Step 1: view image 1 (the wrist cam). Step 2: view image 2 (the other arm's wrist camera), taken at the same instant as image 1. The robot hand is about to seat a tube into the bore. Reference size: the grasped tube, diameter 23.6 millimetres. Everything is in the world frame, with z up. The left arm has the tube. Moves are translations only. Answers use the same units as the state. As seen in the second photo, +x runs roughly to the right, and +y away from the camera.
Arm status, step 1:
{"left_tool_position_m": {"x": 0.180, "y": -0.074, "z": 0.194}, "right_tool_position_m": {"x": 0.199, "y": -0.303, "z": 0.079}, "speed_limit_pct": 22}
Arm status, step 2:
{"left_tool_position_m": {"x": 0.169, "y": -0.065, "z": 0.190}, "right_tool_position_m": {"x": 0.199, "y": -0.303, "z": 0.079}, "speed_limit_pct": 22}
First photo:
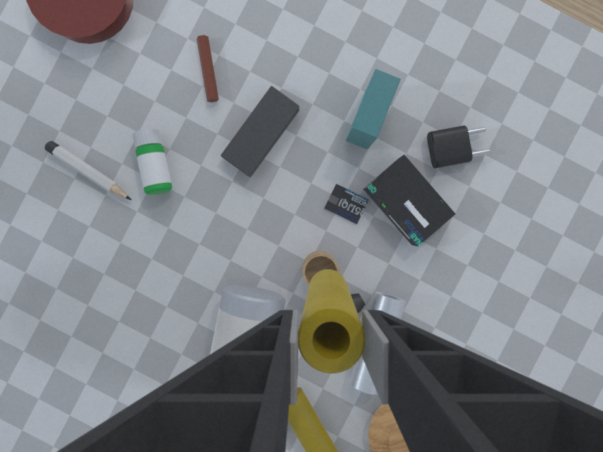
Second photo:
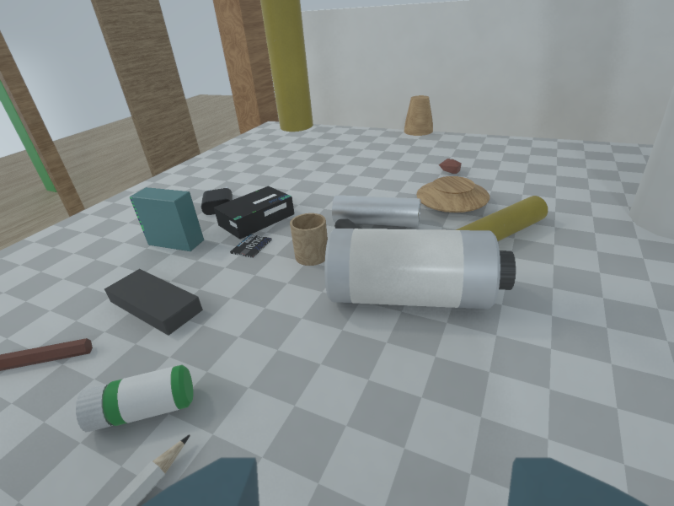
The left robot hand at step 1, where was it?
{"x": 0.180, "y": -0.074, "z": 0.194}
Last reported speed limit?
22%
